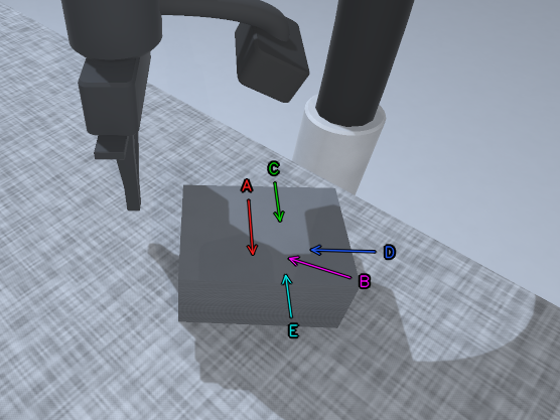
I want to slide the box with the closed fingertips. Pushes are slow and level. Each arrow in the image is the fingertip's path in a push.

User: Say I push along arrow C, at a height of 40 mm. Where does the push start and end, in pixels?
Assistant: From [274, 182] to [280, 220]

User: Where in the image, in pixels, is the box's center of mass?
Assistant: [257, 254]

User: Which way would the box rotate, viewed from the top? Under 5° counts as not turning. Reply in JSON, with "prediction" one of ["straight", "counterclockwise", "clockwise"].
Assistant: {"prediction": "clockwise"}
